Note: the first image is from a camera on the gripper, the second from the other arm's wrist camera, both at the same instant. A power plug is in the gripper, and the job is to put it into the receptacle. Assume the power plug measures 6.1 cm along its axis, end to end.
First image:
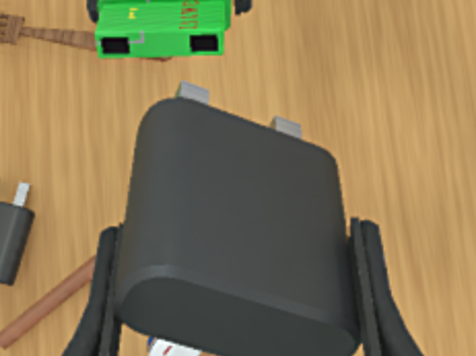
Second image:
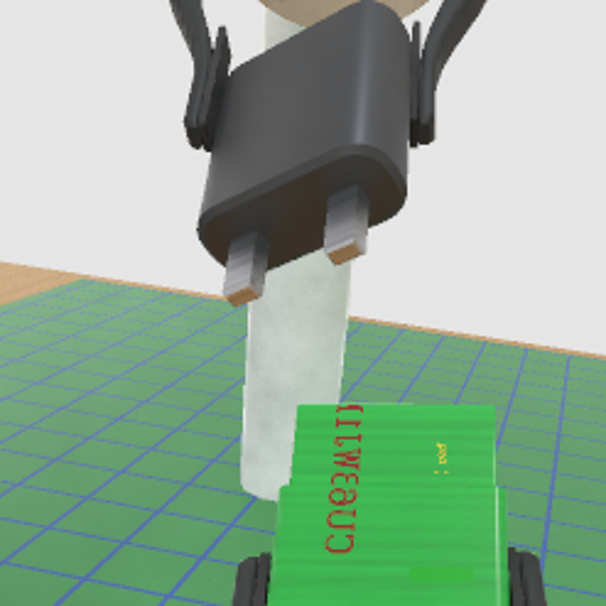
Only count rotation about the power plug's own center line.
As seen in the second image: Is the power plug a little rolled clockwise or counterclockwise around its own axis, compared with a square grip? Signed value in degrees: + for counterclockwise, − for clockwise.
27
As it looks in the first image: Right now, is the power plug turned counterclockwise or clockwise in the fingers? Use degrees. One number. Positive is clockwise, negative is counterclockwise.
27
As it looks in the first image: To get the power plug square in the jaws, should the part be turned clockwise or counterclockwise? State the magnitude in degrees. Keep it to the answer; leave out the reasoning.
counterclockwise, 27 degrees
